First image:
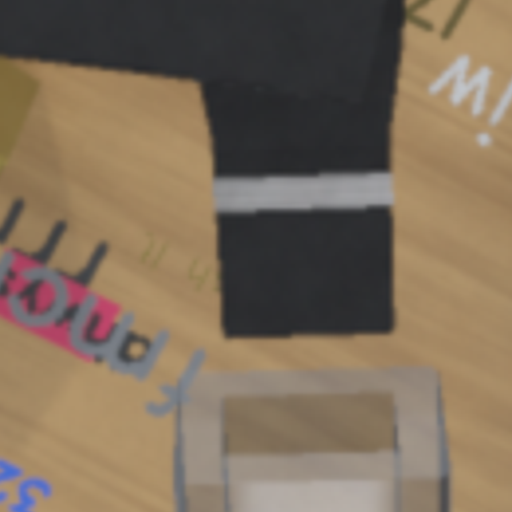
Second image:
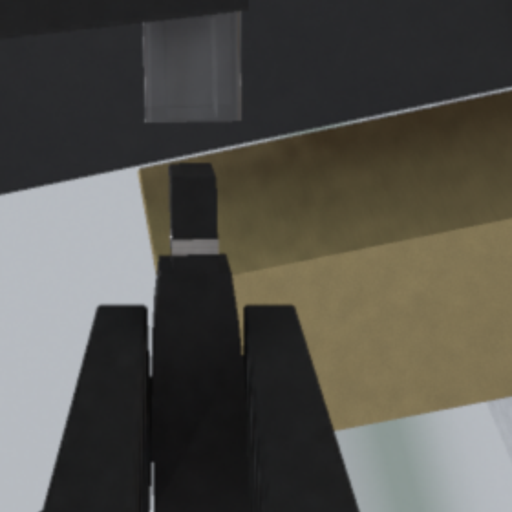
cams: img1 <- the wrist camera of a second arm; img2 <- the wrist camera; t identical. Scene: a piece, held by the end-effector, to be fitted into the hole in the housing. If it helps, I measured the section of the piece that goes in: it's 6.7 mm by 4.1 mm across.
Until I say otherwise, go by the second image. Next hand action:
It's lined up and straight, so slide it straight in.
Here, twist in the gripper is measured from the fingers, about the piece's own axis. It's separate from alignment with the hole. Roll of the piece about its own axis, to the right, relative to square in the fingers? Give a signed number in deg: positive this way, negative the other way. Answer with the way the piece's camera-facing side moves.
2
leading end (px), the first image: [307, 312]
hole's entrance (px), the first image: [309, 423]
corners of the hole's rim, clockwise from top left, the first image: [223, 396], [393, 391], [399, 451], [222, 455]
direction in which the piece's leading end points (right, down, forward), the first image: [0.07, 0.90, 0.43]
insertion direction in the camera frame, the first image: [0.07, 0.90, 0.43]
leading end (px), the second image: [191, 169]
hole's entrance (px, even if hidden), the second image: [190, 112]
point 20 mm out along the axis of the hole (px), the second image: [194, 326]
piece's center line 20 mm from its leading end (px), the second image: [196, 380]
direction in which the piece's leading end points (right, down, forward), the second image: [-0.03, -0.99, -0.11]
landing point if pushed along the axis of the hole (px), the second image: [190, 112]
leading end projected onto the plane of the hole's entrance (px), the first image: [311, 423]
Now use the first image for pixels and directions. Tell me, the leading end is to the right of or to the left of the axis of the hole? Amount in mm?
0 mm
